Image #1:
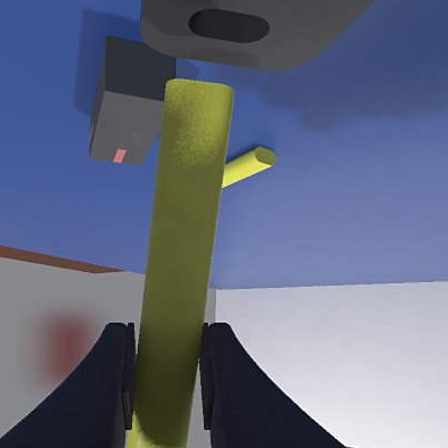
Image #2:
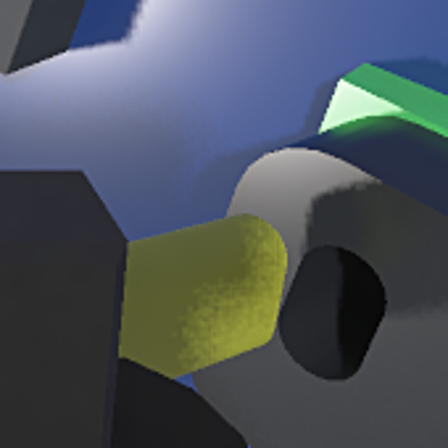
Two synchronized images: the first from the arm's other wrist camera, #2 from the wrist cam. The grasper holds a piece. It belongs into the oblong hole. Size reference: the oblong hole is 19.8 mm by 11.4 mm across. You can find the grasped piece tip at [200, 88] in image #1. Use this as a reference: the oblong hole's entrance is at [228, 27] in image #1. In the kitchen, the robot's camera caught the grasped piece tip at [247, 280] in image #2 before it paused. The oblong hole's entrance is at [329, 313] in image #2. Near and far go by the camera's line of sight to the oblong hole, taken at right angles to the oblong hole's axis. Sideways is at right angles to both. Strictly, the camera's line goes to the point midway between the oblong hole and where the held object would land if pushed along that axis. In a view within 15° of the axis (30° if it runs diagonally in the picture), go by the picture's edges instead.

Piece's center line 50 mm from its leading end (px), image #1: [177, 281]
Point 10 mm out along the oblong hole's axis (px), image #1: [226, 70]
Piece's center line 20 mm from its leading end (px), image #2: [148, 311]
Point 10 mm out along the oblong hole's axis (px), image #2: [292, 337]
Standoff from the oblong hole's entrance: 11.9 mm
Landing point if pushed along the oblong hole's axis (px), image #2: [292, 255]
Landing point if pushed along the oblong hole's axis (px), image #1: [203, 39]
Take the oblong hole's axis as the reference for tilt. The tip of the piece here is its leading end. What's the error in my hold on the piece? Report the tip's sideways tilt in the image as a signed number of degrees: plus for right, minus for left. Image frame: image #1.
4°
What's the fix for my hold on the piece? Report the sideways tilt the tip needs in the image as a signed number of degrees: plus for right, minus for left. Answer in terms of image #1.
-4°
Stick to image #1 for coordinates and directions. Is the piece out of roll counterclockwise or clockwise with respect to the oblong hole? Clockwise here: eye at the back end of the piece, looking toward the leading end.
Counterclockwise
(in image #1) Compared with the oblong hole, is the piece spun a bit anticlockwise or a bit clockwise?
anticlockwise
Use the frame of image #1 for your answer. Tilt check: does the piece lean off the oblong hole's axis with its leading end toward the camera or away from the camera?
Toward
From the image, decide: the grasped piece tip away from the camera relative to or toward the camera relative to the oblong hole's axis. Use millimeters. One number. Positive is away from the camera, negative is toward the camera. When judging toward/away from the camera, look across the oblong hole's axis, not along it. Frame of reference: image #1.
5.4
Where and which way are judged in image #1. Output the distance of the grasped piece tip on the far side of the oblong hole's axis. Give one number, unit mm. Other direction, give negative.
5.4
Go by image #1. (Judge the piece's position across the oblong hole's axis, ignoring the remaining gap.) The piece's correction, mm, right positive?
6.2 mm
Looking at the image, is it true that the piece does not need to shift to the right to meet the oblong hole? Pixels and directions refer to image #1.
No
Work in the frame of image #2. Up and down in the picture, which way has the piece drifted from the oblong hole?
Up
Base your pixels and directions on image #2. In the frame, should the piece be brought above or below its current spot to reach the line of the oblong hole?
Below
